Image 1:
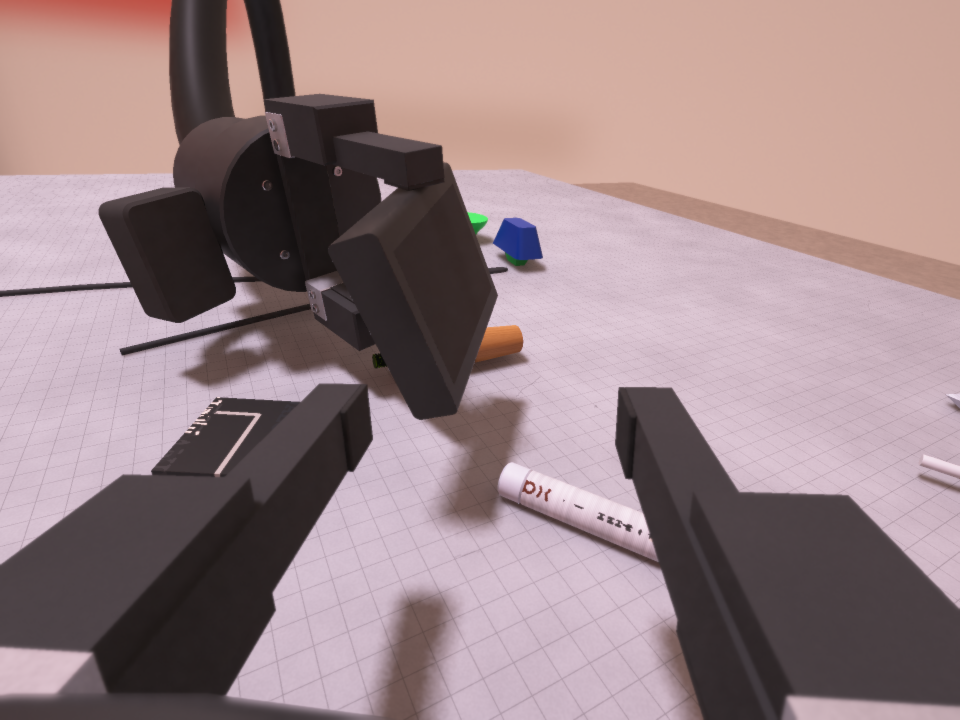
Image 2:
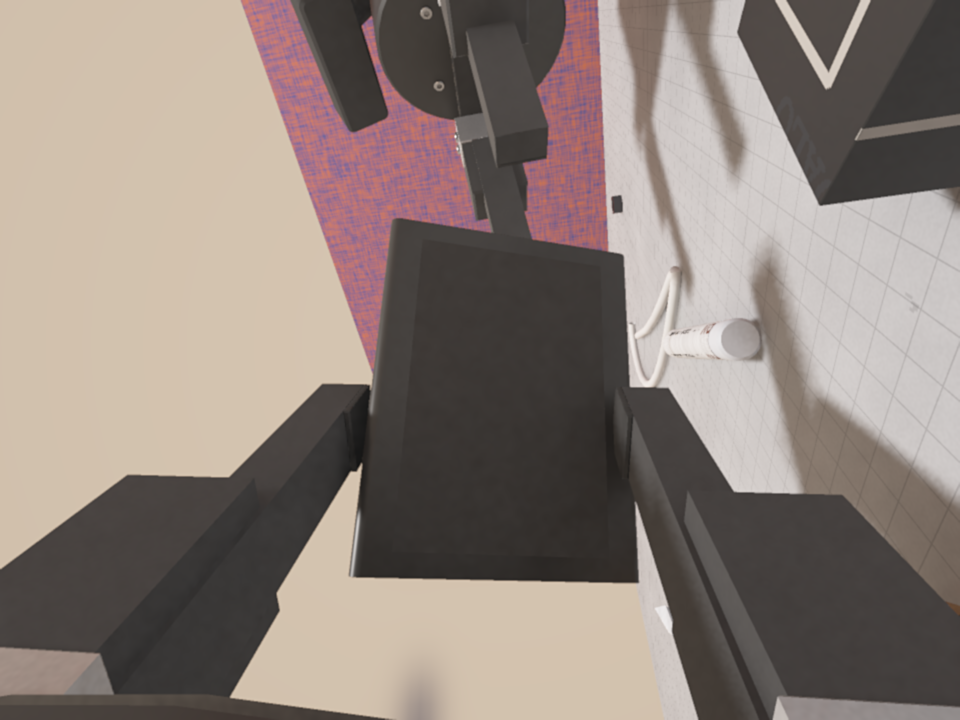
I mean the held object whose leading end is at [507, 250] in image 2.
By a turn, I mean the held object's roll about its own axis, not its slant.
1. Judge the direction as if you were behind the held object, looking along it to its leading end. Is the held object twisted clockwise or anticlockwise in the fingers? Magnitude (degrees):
17.7° clockwise
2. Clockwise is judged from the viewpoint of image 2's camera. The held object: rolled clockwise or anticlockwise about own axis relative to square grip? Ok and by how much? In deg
17.7° clockwise
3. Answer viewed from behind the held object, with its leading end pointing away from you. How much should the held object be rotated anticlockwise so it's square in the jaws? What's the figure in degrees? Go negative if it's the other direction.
17.7
